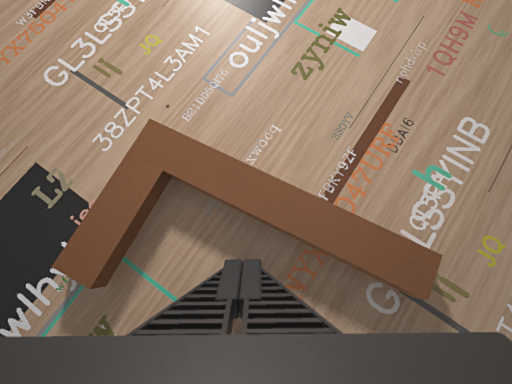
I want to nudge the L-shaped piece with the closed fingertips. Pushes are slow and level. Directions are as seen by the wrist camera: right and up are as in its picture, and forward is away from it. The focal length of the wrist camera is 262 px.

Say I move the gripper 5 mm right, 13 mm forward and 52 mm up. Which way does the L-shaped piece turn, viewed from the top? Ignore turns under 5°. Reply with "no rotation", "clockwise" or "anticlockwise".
anticlockwise
